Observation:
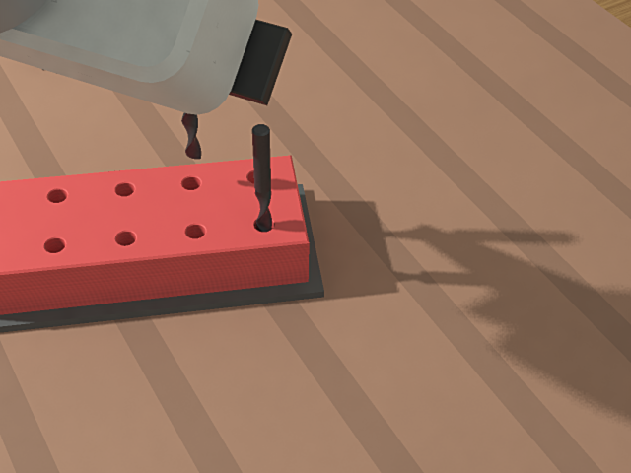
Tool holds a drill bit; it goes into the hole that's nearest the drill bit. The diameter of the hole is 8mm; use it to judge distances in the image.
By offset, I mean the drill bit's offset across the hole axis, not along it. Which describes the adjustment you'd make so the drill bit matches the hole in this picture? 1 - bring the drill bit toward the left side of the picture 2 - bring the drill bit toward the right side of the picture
1

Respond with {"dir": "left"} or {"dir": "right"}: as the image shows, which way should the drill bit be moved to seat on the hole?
{"dir": "left"}
